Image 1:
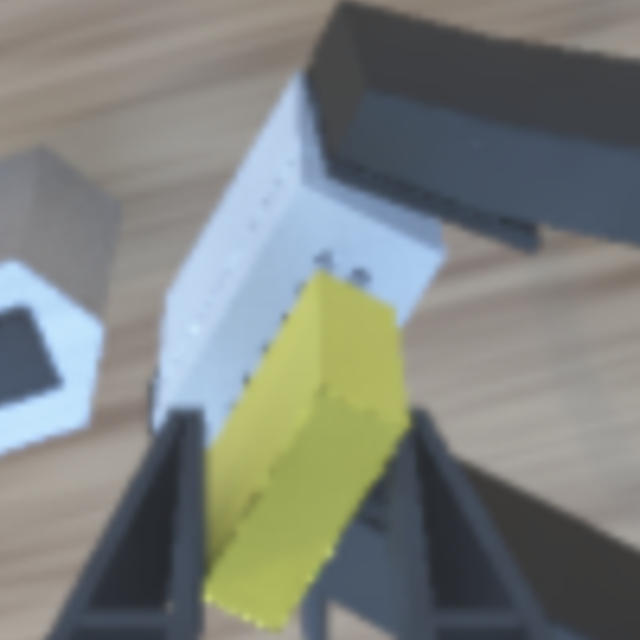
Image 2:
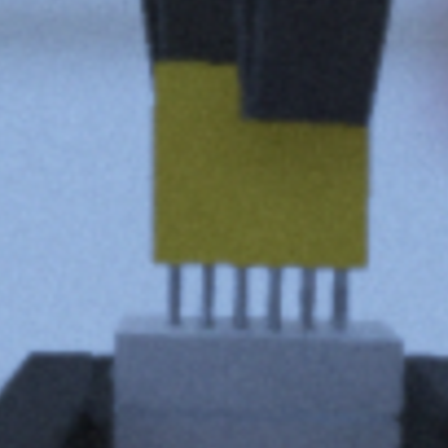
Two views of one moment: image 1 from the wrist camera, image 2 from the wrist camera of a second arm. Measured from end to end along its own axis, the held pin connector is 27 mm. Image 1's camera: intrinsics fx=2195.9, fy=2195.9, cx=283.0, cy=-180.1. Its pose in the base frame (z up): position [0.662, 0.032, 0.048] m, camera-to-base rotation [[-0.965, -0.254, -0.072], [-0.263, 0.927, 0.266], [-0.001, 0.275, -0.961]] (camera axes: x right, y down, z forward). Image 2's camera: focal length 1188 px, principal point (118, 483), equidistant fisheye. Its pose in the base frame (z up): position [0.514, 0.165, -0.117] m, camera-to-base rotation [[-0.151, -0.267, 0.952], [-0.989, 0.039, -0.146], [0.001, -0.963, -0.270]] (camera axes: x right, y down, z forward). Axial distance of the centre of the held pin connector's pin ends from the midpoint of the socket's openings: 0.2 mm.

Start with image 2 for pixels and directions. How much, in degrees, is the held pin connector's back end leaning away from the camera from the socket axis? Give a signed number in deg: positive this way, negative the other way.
0

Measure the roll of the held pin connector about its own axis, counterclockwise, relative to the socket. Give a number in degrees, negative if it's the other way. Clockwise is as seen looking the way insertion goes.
0

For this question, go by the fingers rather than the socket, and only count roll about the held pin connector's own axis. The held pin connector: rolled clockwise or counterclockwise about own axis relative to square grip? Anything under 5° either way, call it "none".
Clockwise
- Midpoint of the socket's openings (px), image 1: (296, 345)
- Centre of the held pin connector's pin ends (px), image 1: (297, 346)
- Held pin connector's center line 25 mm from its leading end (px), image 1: (299, 500)
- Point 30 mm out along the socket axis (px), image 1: (299, 534)
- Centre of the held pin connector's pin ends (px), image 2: (256, 325)
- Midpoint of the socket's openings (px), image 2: (256, 326)
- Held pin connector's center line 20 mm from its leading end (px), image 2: (260, 134)
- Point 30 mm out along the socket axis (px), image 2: (261, 41)
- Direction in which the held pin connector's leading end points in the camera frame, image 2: [0.00, 0.96, 0.27]
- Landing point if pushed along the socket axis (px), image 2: (256, 326)
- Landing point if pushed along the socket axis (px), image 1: (297, 345)
